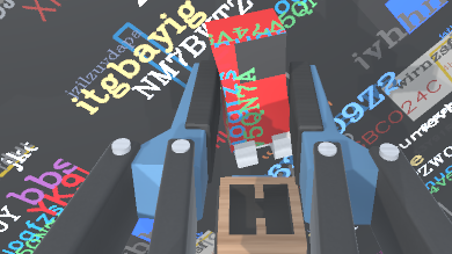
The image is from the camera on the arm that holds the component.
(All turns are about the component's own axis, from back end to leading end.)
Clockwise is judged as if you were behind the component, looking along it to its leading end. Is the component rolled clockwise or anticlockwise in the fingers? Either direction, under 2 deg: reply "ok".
Anticlockwise
